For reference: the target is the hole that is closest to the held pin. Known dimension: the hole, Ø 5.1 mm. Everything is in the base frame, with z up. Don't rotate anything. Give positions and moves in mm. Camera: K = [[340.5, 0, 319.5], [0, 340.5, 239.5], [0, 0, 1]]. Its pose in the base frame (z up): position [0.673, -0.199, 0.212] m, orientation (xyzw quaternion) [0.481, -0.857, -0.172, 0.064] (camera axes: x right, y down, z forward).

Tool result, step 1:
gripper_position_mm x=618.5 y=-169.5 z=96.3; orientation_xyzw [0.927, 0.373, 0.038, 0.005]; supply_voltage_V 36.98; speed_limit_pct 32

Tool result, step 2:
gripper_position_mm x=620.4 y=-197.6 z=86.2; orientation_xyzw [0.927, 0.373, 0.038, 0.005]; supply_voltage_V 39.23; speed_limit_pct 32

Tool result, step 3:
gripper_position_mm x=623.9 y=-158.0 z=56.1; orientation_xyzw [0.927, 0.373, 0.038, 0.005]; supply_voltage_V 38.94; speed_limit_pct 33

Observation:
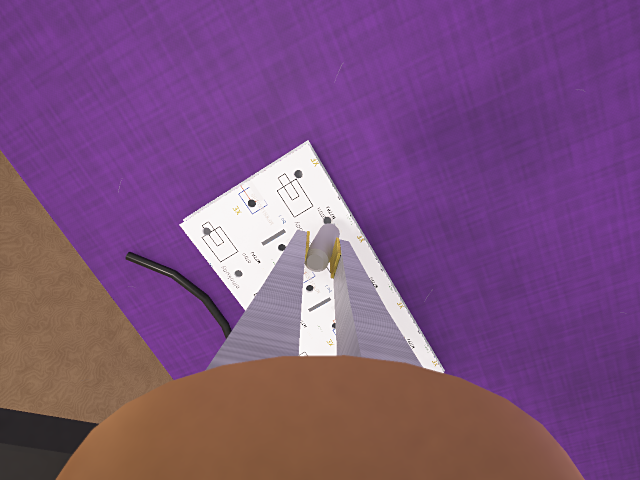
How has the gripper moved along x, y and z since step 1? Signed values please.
x=5.4 y=11.5 z=-40.2
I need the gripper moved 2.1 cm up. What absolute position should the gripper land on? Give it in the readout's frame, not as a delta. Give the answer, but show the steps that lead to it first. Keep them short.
Now at x=623.9 y=-158.0 z=56.1
Move by x=0.0 y=0.0 z=21.0
x: 623.9 + 0.0 = 623.9
y: -158.0 + 0.0 = -158.0
z: 56.1 + 21.0 = 77.1
=> x=623.9 y=-158.0 z=77.1
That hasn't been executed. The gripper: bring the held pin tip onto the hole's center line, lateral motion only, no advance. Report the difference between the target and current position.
x=3.3 y=2.8 z=0.3
